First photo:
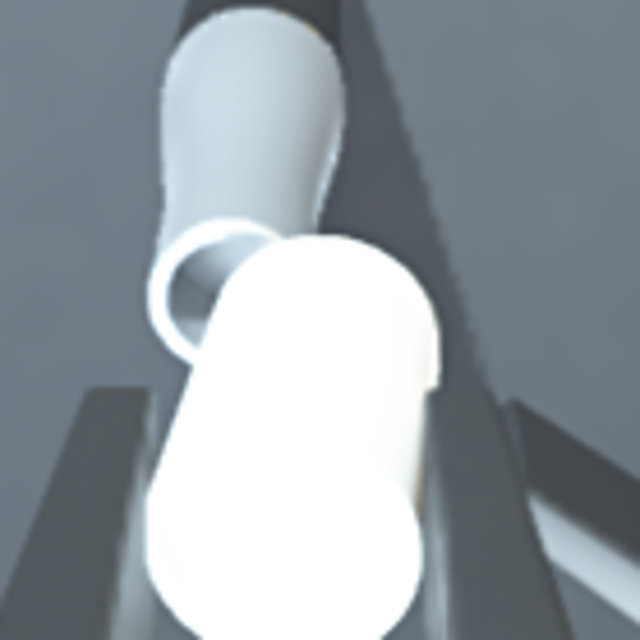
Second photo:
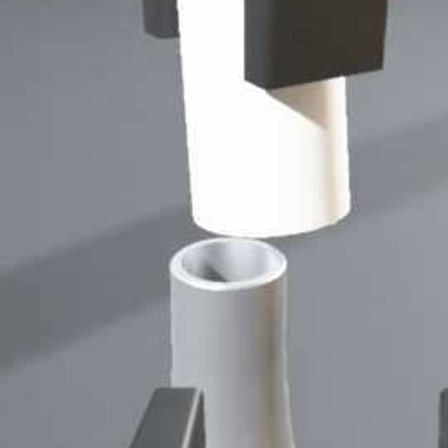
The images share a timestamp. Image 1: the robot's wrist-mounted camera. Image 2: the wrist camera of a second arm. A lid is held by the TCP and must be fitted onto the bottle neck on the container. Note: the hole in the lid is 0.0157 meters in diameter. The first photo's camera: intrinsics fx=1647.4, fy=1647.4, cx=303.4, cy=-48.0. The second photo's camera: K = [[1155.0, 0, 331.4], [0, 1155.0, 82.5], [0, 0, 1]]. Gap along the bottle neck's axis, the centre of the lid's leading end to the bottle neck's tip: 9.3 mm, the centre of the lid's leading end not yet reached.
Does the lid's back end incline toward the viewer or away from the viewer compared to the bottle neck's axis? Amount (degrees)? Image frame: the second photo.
away, 6°
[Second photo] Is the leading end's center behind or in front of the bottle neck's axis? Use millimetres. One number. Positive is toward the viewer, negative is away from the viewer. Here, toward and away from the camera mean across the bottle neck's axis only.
6.4
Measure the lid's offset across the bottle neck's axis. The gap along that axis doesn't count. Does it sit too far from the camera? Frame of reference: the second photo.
No.
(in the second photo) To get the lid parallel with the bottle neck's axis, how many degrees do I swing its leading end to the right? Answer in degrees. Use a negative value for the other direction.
-3
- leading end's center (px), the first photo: (326, 339)
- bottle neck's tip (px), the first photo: (231, 299)
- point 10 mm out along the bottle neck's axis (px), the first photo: (225, 358)
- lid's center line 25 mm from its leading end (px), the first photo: (284, 525)
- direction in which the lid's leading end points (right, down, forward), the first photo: [0.12, -0.27, 0.95]
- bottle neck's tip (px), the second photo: (228, 261)
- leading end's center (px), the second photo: (272, 212)
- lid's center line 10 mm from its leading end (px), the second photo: (267, 130)
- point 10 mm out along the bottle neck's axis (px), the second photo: (227, 186)
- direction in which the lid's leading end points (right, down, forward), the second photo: [0.05, 0.98, 0.20]
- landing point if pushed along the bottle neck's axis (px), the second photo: (271, 283)
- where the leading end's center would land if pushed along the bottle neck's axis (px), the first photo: (325, 286)
